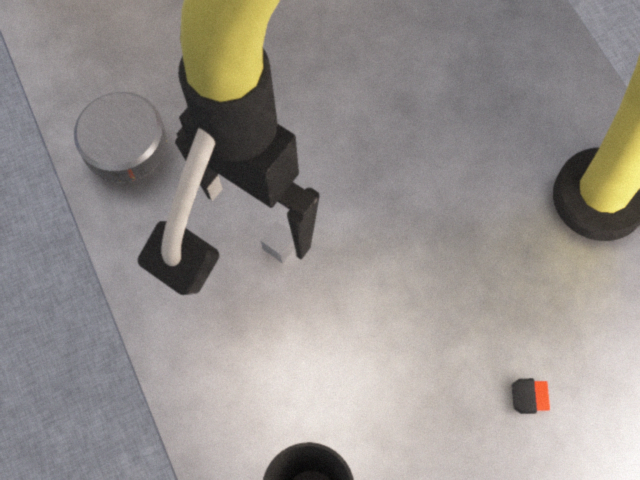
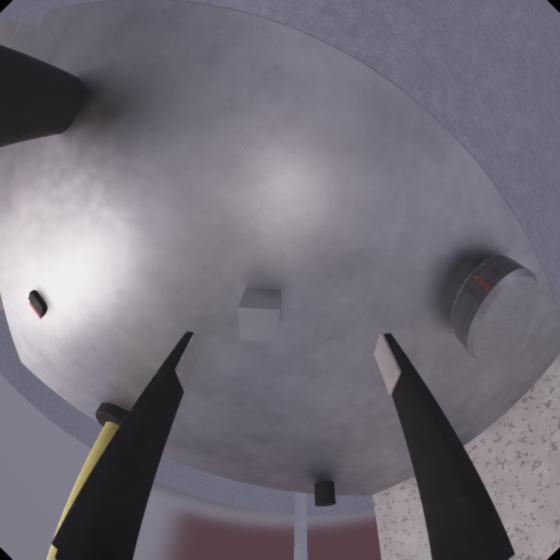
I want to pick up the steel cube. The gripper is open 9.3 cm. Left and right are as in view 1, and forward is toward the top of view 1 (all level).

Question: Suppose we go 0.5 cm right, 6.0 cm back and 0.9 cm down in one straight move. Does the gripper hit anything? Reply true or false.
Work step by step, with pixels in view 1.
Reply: Path of the gripper's tip: (258, 222) to (263, 289)
Height above the table: 4.7 cm to 3.8 cm
Nothing is in the way.
Answer: false
